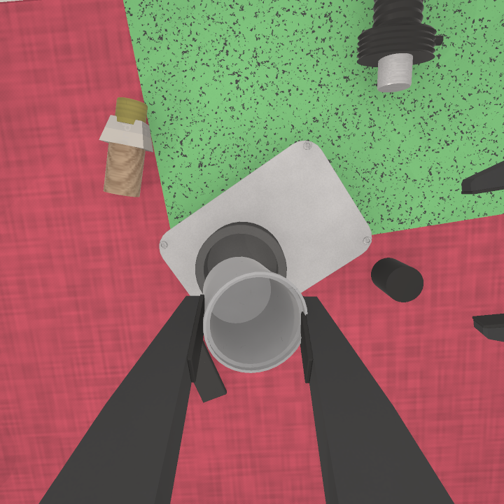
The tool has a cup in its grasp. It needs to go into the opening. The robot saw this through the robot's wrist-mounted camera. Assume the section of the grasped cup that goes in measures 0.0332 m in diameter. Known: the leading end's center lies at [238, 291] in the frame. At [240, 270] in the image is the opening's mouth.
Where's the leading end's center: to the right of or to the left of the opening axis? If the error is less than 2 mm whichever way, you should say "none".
none

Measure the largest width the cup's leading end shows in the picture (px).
71 px

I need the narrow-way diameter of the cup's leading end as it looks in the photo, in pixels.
66 px

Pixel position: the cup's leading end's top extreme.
[238, 256]

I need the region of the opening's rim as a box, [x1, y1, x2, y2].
[203, 233, 278, 306]

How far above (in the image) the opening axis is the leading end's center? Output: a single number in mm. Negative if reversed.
-2.8

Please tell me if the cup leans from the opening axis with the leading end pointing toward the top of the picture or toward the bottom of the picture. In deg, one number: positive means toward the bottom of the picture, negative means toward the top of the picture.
-1.8

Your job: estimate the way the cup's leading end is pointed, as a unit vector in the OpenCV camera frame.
[-0.22, -0.20, 0.96]

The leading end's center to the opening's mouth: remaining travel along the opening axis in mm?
Can't tell exactly when looking along the axis: probably 21 to 41 mm. A look from the side would settle it.

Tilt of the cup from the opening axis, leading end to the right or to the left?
Left

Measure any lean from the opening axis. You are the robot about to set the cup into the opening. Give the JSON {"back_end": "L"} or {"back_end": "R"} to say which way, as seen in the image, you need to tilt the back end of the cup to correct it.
{"back_end": "L"}

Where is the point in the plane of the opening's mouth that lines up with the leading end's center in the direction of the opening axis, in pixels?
[241, 275]

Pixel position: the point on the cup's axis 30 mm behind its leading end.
[252, 315]

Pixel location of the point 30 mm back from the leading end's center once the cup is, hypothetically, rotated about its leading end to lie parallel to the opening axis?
[234, 313]
